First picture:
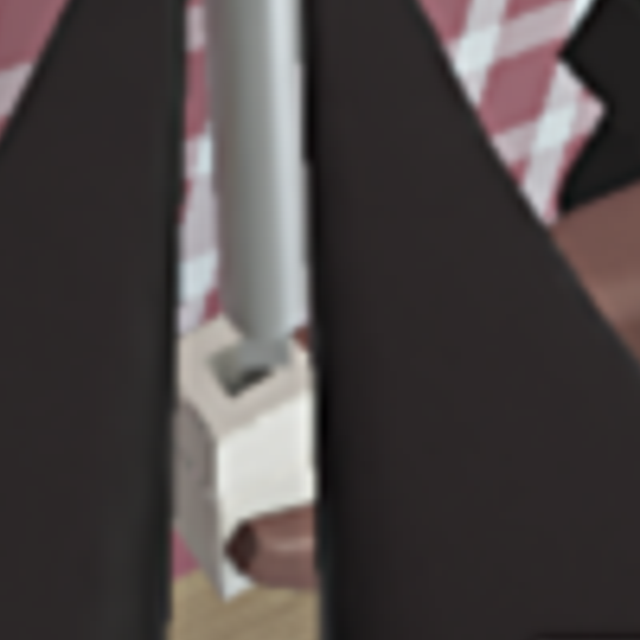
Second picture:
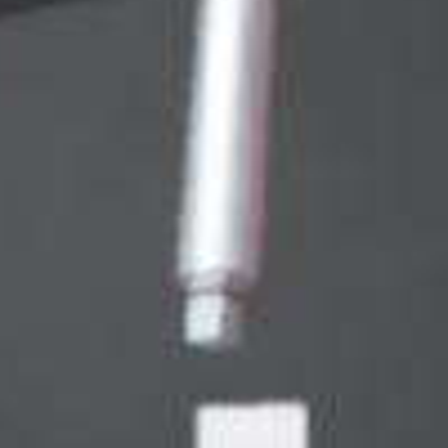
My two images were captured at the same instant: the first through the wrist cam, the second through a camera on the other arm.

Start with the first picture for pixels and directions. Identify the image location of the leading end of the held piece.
(265, 347)

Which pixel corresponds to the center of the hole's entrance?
(238, 366)

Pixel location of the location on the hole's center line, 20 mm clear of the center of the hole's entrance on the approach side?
(234, 211)

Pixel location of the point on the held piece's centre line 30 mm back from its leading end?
(253, 85)

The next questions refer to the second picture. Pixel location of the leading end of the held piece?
(213, 342)

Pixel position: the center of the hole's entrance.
(252, 416)

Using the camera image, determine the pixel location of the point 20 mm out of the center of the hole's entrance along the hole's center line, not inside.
(256, 237)

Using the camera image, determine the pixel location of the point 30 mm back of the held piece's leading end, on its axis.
(230, 90)

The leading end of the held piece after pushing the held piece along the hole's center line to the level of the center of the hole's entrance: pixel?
(210, 417)

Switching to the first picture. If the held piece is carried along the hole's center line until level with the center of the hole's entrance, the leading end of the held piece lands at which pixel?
(266, 407)

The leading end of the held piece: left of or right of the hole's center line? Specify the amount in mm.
right, 2.1 mm

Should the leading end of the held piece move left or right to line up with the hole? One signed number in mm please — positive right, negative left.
-2.1

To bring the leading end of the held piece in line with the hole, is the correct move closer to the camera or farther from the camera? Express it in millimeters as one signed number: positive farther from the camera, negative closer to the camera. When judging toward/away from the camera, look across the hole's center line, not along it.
3.8

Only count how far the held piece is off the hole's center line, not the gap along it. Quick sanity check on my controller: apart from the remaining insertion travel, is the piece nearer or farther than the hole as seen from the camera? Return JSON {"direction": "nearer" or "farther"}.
{"direction": "nearer"}

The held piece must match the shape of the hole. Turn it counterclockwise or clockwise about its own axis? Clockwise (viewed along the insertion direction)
counterclockwise

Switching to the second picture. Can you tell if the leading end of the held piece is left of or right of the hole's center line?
left

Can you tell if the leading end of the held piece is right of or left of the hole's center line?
left
